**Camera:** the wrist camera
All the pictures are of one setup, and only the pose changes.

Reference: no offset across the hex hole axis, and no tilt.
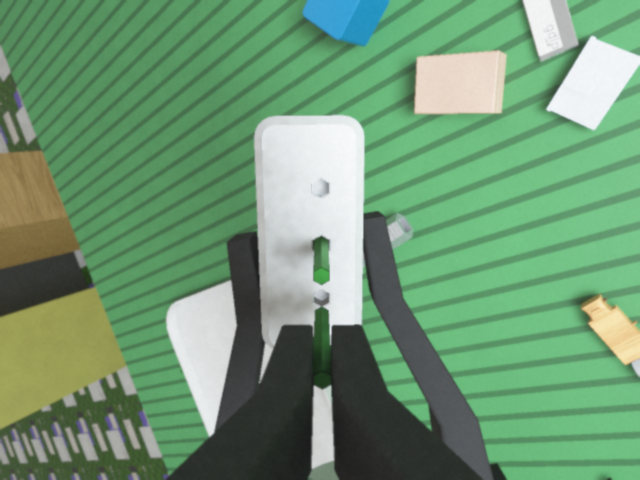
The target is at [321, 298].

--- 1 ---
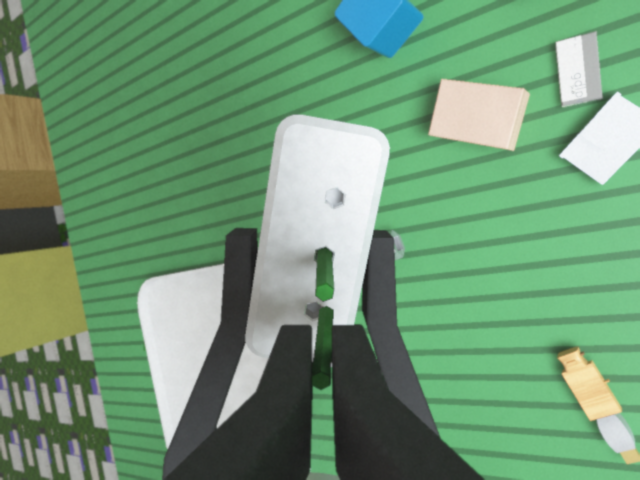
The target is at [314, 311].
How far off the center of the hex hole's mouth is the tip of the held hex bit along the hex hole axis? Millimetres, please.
4.7 mm

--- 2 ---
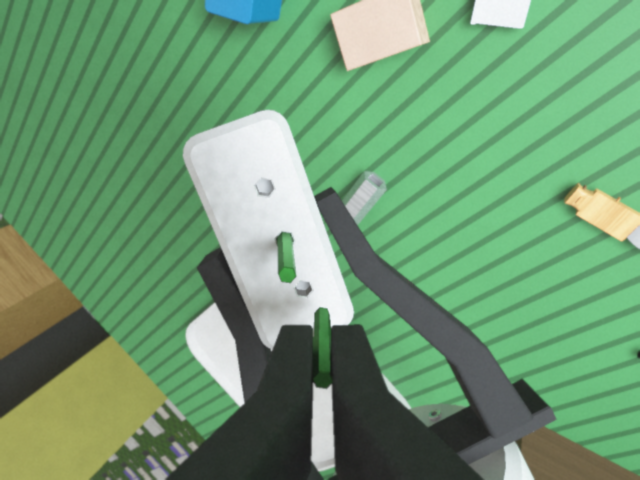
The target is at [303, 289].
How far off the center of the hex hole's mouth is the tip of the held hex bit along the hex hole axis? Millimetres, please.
14.0 mm

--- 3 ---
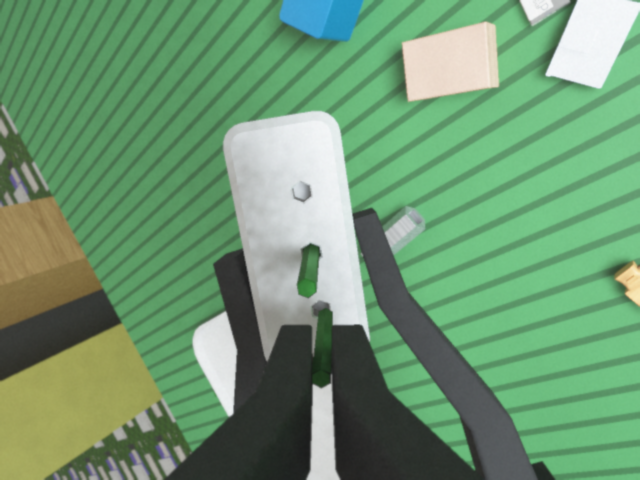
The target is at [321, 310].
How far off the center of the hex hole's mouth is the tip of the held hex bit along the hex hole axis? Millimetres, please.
1.0 mm

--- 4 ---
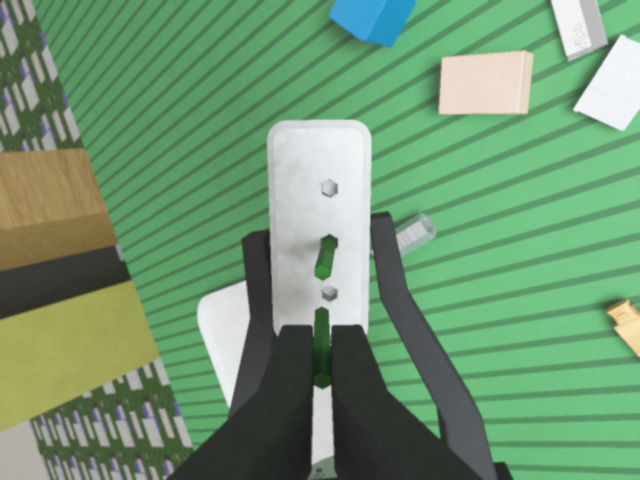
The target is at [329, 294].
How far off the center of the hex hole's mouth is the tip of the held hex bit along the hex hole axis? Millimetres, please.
17.2 mm

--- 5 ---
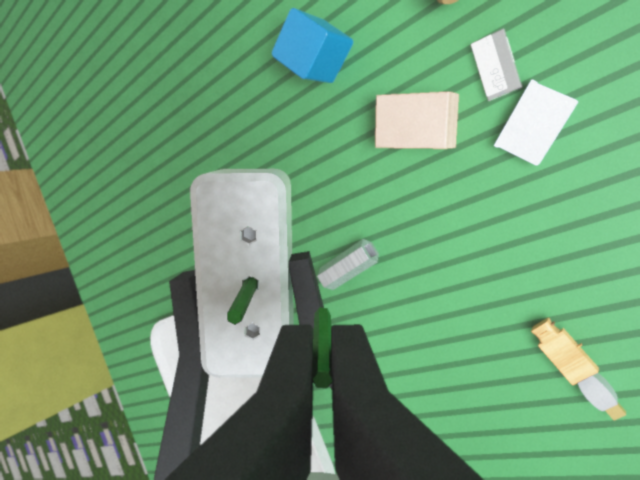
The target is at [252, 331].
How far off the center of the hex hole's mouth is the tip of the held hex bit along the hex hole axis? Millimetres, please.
24.6 mm

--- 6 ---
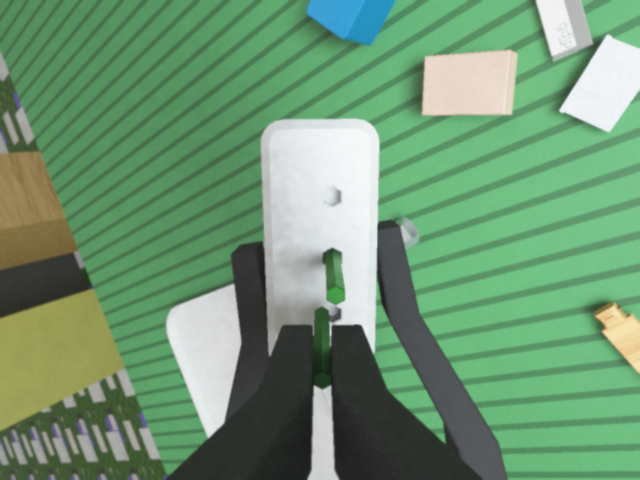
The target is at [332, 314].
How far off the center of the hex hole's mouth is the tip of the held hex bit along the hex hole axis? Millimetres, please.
1.8 mm

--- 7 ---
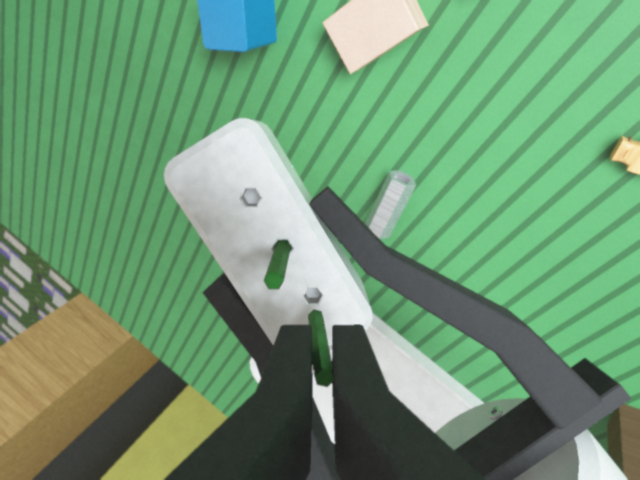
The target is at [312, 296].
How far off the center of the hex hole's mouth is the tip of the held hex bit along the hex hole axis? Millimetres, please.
5.9 mm
